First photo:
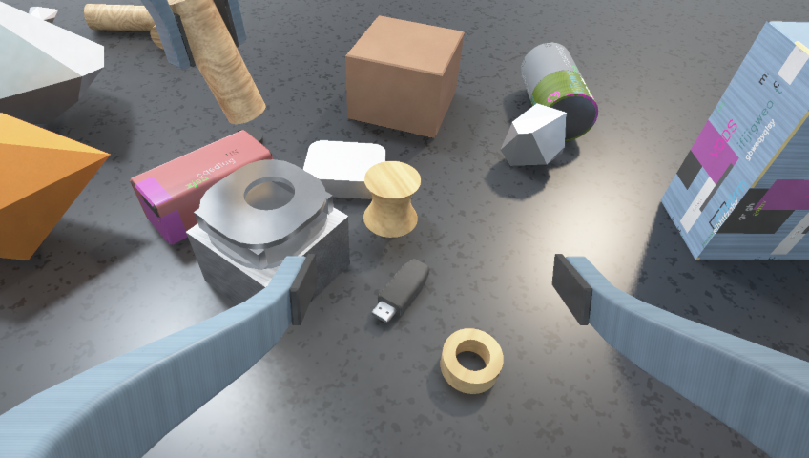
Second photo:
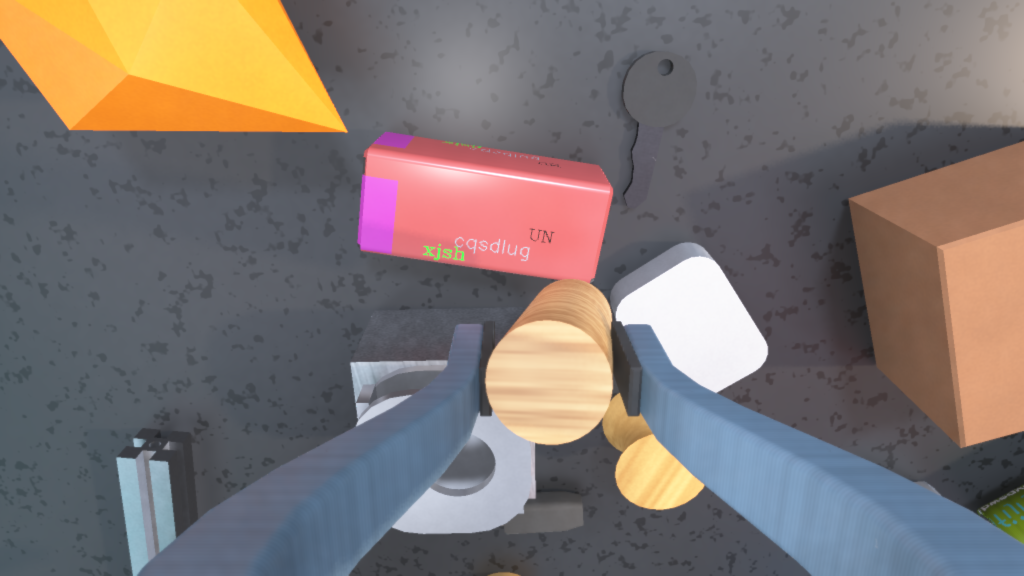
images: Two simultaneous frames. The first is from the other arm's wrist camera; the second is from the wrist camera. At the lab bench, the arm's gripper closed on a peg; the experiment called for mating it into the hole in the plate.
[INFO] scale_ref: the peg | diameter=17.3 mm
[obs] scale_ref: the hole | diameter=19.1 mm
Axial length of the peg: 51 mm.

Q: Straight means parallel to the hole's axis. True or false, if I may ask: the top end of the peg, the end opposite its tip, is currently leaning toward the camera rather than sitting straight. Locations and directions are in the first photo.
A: False

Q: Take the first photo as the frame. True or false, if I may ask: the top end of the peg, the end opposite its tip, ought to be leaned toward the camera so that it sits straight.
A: True

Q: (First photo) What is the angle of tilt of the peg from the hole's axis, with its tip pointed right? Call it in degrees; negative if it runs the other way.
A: 16

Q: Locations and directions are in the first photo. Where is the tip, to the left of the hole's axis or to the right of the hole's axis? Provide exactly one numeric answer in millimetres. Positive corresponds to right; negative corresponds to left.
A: -2.6

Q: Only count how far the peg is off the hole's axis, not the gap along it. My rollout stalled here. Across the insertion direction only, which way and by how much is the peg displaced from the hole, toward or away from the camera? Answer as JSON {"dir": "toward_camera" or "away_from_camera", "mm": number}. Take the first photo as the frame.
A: {"dir": "away_from_camera", "mm": 48.3}

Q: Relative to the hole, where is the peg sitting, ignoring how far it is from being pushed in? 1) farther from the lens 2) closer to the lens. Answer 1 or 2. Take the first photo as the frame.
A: 1

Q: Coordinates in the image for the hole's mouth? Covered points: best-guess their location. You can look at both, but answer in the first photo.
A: (269, 192)

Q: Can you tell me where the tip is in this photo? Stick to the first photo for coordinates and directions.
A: (247, 112)

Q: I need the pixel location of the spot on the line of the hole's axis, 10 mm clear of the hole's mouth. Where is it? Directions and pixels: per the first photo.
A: (265, 172)

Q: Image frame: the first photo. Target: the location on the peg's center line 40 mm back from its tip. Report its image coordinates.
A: (199, 23)

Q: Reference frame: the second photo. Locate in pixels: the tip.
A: (570, 319)

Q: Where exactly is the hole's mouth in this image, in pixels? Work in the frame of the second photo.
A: (456, 464)

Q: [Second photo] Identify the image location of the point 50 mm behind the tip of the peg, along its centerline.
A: (548, 381)

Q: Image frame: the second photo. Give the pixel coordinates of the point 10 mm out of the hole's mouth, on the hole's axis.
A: (452, 492)

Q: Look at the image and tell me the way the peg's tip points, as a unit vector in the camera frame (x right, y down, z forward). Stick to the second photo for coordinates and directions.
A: [0.15, -0.12, 0.98]

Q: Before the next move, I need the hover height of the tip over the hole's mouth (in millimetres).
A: 4.9 mm

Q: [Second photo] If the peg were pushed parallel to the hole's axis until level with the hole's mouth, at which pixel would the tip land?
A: (568, 309)

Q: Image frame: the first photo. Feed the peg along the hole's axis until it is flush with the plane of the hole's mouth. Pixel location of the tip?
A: (248, 122)

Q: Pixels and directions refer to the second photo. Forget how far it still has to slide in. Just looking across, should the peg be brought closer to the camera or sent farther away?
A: farther away

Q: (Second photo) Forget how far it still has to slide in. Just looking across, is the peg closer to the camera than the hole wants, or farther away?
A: closer

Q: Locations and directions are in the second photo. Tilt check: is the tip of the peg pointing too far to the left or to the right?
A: right

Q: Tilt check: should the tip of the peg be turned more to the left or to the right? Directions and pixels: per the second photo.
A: left
